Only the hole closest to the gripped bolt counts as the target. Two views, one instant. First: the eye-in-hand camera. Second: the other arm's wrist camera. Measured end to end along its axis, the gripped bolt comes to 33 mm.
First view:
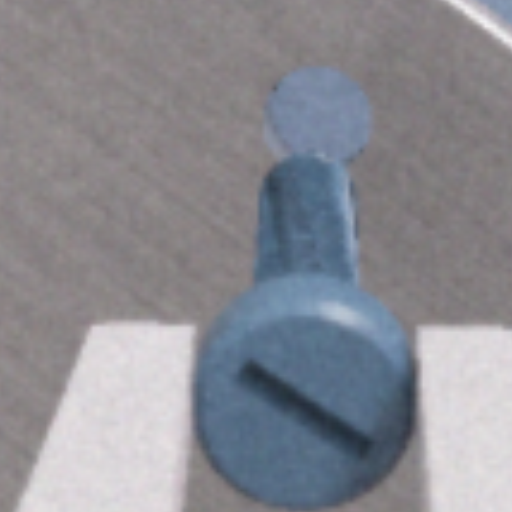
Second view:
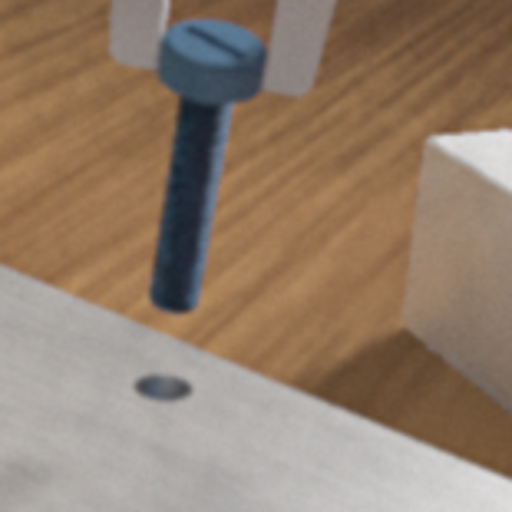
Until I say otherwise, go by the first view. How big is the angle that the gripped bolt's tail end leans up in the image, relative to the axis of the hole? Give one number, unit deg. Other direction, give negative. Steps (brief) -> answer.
Leading end at [308, 197]
30 mm back along its center line: [304, 387]
If it were straight, that would be at [250, 285]
The difference has a component of 102.8 px down in the image
At about 19.45 px/mm, that's 102.8 / 19.45 = 5.3 mm
Its tail end leans asin(5.3 / 30) = 10° that way, so its leading end points up in the image
=> -10
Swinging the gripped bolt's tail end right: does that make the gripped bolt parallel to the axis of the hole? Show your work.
Leading end at [308, 197]
30 mm back along its center line: [304, 387]
If it were straight, that would be at [250, 285]
The difference has a component of 52.7 px right
At about 19.52 px/mm, that's 52.7 / 19.52 = 2.7 mm
Its tail end leans asin(2.7 / 30) = 5° that way, so its leading end points left
=> No
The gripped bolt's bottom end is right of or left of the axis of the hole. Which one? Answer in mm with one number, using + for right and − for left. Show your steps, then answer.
Leading end at [308, 197], hole at [317, 121]
Gap along the axis ≈ 12.8 mm
Pushed straight in, it lands at [327, 167]
Its miss has a component of 10.4 px right
Scale that way ≈ 15.53 px/mm
Offset = 10.4 / 15.53 = 0.7 mm
=> 0.7
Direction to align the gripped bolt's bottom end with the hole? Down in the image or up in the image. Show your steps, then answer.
Leading end at [308, 197], hole at [317, 121]
Gap along the axis ≈ 12.8 mm
Pushed straight in, it lands at [327, 167]
Its miss has a component of 45.7 px down in the image
Scale that way ≈ 15.5 px/mm
Offset = 45.7 / 15.5 = 2.9 mm
=> Up
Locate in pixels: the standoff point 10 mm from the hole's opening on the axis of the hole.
[301, 142]
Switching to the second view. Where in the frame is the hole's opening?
[163, 387]
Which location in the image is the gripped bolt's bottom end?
[173, 300]
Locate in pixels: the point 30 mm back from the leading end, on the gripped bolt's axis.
[210, 69]
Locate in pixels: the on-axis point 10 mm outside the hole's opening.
[168, 311]
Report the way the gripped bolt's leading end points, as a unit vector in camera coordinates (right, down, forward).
[-0.14, 0.80, 0.59]
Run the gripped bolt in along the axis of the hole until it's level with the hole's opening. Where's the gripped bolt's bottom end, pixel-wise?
[166, 399]
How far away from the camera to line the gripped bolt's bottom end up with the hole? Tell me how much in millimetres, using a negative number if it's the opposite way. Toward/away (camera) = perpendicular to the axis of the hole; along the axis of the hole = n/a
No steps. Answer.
3.0
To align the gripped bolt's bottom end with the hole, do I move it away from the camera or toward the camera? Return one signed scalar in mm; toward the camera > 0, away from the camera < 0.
-3.0
